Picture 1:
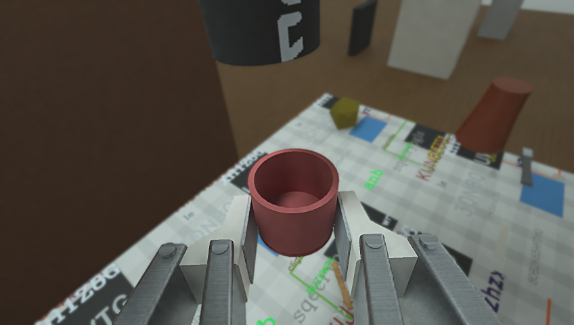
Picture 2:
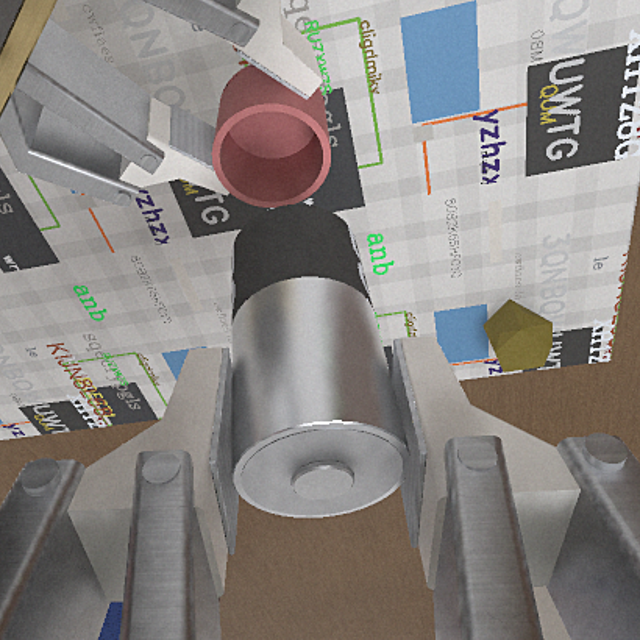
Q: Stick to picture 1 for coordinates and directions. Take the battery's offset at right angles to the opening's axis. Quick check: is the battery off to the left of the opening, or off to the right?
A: It's off to the left.
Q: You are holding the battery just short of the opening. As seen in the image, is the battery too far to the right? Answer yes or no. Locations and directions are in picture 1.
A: No
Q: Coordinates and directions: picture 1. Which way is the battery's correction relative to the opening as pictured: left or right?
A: Right
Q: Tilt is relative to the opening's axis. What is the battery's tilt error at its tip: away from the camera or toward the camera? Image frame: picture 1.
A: The tip is off by 3° toward the camera.
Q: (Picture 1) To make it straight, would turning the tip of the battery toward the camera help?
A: No
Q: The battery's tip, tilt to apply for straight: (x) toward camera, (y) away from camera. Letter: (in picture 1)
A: y
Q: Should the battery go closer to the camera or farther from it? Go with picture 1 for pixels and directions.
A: Closer
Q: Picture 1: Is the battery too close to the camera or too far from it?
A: Too far
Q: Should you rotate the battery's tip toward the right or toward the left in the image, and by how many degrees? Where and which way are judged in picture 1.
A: Toward the left, 2°
